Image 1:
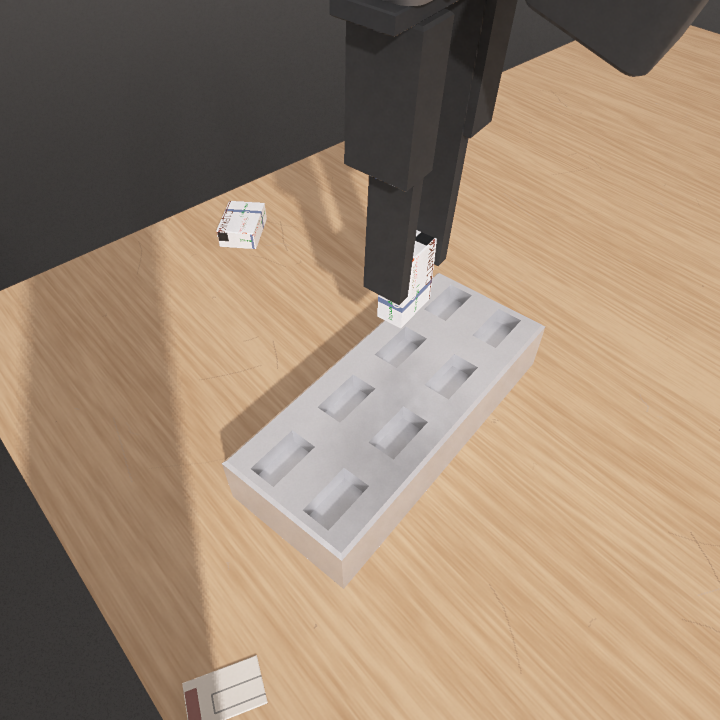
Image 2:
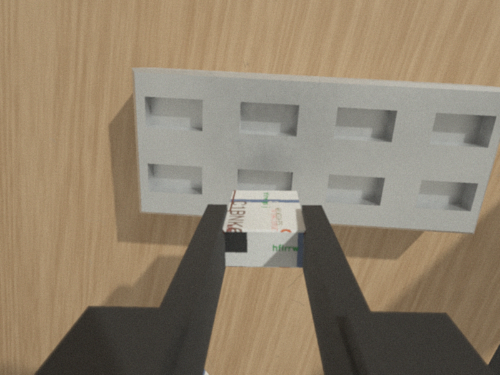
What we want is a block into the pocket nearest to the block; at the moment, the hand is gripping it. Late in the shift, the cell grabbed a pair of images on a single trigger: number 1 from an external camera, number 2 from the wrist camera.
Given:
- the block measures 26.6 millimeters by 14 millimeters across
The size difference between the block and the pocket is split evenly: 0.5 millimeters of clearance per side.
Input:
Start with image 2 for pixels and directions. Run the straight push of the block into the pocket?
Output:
Not yet. Twist the block 3° clockwise, as seen from its rear end. Then push it straight in.
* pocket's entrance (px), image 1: (401, 346)
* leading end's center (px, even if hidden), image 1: (404, 308)
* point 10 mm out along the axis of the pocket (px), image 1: (402, 333)
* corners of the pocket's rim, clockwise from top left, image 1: (374, 354), (405, 326), (427, 338), (396, 368)
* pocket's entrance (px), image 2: (264, 184)
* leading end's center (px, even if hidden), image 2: (264, 205)
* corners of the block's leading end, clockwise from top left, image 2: (234, 191), (295, 191), (294, 219), (235, 218)
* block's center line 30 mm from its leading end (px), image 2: (264, 238)
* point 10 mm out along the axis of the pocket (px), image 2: (264, 191)
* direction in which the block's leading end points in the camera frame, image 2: [0.05, -0.33, 0.94]
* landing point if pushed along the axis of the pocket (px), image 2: (264, 184)
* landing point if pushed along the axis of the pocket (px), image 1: (401, 347)

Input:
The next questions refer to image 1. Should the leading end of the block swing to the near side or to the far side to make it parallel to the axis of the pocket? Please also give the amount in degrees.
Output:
0°
